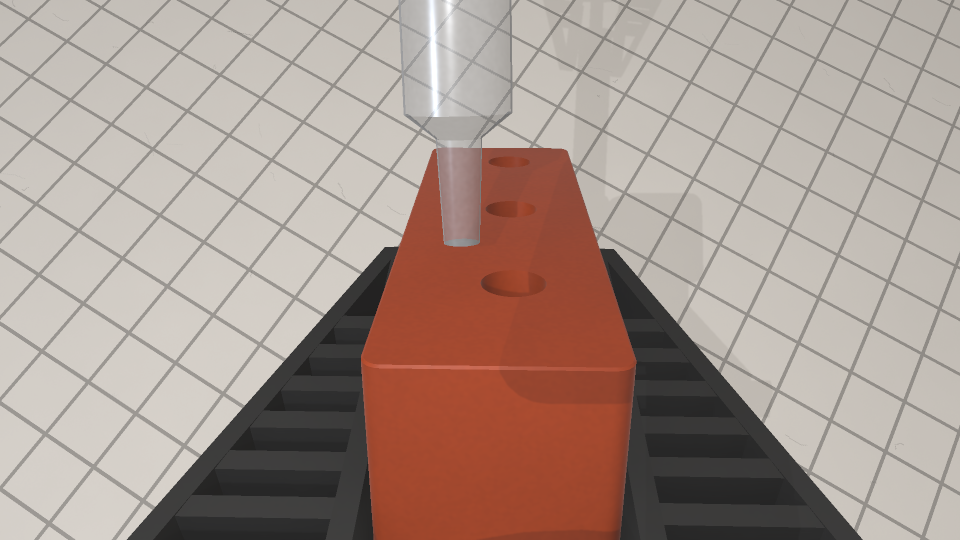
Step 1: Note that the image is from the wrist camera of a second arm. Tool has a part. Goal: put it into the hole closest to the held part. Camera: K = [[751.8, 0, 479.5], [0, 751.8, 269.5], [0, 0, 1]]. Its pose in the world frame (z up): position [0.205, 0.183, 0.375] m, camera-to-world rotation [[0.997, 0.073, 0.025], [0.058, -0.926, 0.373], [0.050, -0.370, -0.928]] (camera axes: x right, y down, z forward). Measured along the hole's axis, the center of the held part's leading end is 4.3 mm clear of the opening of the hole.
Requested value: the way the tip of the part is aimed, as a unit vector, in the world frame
[0.10, -0.80, -0.59]

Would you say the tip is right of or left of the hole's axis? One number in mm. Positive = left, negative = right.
6.6

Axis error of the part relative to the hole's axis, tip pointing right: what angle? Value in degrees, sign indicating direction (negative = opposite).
1.3

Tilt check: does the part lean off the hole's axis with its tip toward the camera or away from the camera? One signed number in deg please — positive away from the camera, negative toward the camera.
-8.3

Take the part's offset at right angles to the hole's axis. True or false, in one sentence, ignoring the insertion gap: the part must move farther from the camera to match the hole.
False, it must not move farther from the camera.

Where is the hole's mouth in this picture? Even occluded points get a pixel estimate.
(513, 283)

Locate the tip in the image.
(461, 242)

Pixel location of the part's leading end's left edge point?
(443, 242)

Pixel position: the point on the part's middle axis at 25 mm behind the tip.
(456, 37)

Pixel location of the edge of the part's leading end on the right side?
(479, 242)

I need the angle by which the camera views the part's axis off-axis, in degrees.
77.4 degrees

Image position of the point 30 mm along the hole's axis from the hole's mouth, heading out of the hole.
(518, 34)

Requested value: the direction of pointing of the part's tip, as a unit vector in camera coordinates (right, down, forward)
[0.02, 0.97, 0.25]

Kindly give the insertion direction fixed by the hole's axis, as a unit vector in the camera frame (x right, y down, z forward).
[0.00, 0.92, 0.39]

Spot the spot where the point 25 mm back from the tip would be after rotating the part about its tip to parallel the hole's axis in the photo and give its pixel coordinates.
(459, 38)

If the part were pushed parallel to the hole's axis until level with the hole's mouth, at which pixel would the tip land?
(462, 273)

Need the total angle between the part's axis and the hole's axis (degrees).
8.4 degrees
